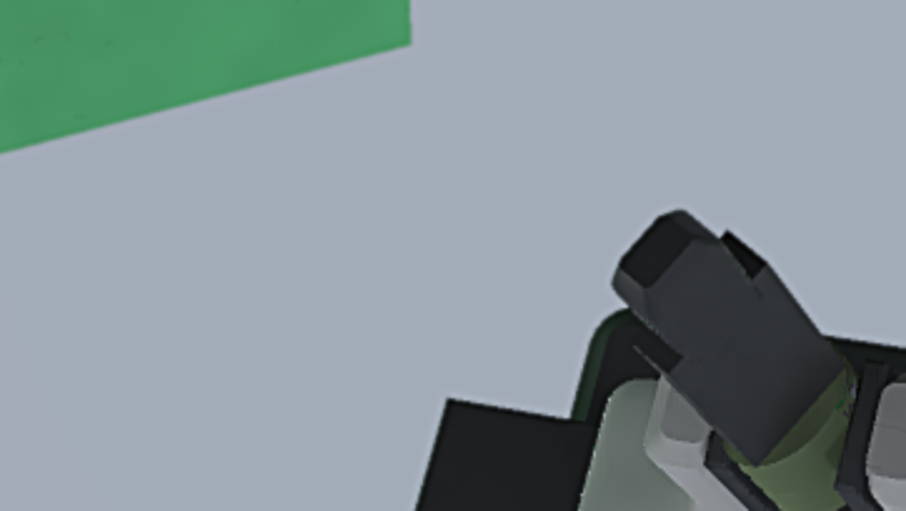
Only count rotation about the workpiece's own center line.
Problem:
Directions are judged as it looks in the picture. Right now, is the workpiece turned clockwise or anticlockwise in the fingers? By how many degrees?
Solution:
clockwise, 29.3 degrees
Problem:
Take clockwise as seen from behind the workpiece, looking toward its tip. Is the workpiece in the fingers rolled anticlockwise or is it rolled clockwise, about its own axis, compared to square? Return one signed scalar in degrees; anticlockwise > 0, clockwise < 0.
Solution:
29.3
